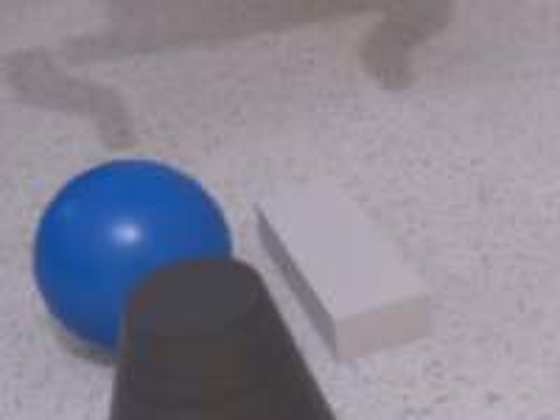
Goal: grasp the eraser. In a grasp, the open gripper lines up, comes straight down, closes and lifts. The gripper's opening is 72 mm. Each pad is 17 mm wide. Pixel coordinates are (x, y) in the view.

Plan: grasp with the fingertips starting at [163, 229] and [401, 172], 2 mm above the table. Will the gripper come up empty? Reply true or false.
true
